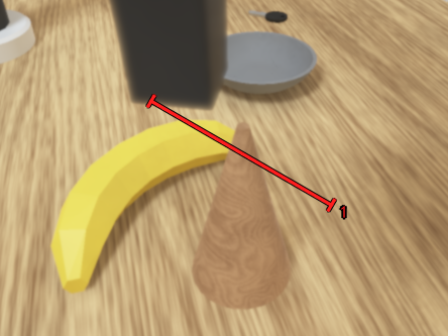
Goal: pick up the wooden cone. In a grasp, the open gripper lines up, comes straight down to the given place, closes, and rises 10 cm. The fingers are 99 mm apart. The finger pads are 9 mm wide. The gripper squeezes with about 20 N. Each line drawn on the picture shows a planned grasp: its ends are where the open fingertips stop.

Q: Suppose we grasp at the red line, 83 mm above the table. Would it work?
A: No
